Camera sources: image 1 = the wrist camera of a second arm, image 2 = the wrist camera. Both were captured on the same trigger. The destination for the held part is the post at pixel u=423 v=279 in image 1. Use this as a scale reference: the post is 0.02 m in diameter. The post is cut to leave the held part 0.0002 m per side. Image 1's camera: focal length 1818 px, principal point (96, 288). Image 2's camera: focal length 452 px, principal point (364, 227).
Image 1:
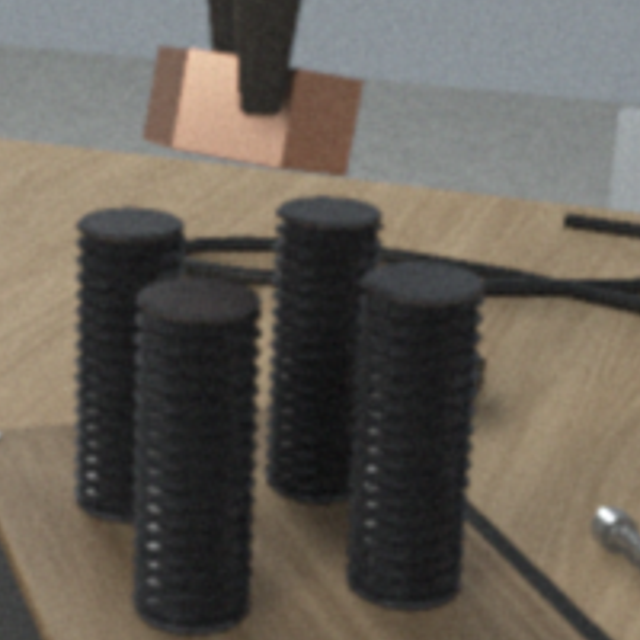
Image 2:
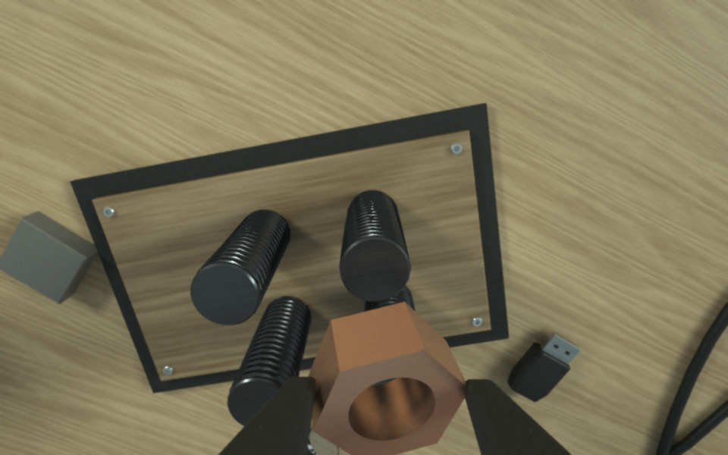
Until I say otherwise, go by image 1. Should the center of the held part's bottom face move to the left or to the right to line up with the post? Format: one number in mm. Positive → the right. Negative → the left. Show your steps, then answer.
Leading end at (242, 158), post at (423, 279)
Gap along the axis ≈ 11.1 mm
Pushed straight on, it lands at (240, 219)
Its miss has a component of 185.5 px to the left
Scale that way ≈ 5.96 px/mm
Offset = 185.5 / 5.96 = 31.1 mm
=> 31.1

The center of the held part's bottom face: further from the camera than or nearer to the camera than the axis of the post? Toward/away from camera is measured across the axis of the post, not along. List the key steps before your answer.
Image 1: leading end at (242, 158), post at (423, 279)
Image 2: leading end at (377, 357), post at (258, 405)
Let g be the gap along the axis, d the offset away from image 1's camera, and s the offset to the right in image 1
s ≈ -31.1 mm
In image 1 it looks 19.2 mm out along the axis: 0.95 g + 0.3 d + 0.02 s = 19.2
In image 2 it looks 25.4 mm across the axis (right is positive): 0.99 d + 0.14 s = 25.4
Solving: g = 11.4 mm, d = 30.1 mm
=> further

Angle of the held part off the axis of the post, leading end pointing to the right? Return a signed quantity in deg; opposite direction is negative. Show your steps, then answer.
Leading end at (242, 158)
10 mm back along its center line: (252, 102)
If it were straight, that would be at (244, 102)
The difference has a component of 7.7 px to the right
At about 5.73 px/mm, that's 7.7 / 5.73 = 1.3 mm
Its rear end leans asin(1.3 / 10) = 7° that way, so its leading end points to the left
=> -7

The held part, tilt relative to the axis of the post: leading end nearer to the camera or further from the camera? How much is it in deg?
12° nearer

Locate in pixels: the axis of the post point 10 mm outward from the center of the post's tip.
(427, 219)

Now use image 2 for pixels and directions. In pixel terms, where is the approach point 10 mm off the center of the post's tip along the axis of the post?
(250, 430)

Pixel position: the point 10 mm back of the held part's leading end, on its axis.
(385, 386)

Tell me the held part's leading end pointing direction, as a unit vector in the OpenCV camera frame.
[-0.17, -0.47, 0.87]

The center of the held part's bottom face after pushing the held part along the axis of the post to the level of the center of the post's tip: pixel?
(376, 334)

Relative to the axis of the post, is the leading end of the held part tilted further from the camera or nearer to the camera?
nearer

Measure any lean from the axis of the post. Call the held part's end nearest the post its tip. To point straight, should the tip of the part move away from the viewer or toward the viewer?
away
